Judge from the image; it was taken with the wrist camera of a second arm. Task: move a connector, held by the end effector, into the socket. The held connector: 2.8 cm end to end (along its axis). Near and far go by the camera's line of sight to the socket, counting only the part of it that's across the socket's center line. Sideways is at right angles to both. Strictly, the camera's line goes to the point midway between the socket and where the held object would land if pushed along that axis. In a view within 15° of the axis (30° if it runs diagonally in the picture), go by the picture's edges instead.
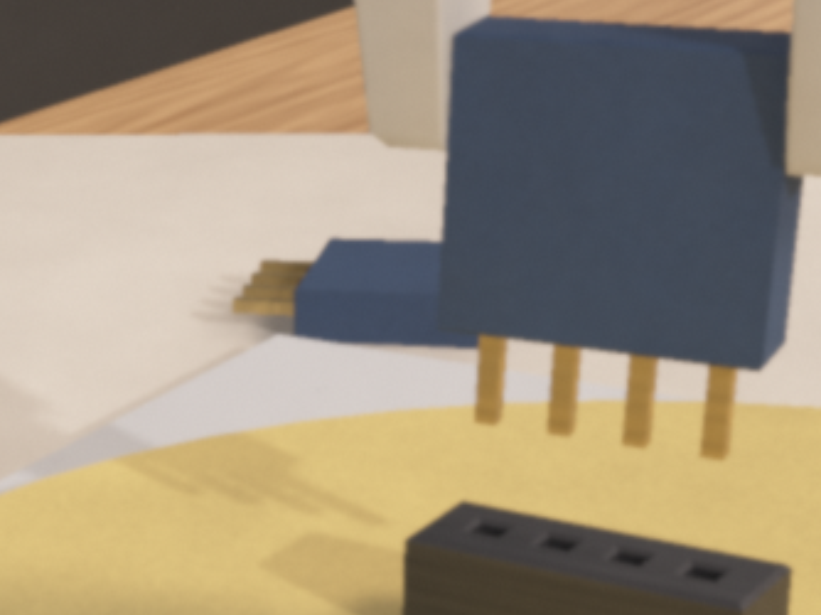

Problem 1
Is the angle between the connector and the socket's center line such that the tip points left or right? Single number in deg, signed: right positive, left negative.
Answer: -1.5
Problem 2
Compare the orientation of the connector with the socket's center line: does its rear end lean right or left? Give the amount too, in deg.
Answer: right, 1.5°
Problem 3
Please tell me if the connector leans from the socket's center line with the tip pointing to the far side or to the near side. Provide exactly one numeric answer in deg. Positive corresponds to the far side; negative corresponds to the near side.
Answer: 0.5
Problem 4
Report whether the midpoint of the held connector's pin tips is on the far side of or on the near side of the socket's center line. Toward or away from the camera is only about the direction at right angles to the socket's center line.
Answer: far side
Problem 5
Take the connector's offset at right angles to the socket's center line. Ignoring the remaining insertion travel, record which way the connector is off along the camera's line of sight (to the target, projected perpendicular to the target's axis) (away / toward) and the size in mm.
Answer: Away, 1 mm
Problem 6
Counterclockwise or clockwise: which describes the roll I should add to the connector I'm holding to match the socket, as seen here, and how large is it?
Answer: Clockwise, 7.0°.
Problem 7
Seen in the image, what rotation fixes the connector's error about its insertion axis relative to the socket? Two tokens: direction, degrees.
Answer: clockwise 7.0
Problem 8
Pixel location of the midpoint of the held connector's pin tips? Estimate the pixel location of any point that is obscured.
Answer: (598, 437)
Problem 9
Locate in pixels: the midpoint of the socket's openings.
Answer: (592, 548)
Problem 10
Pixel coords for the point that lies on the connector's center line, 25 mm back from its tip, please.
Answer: (627, 83)
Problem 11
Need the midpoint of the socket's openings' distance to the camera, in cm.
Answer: 18.5 cm
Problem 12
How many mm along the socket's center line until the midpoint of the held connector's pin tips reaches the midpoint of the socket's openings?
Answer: 8 mm
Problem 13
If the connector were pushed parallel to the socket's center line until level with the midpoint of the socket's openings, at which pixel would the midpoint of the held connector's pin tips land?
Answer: (592, 541)
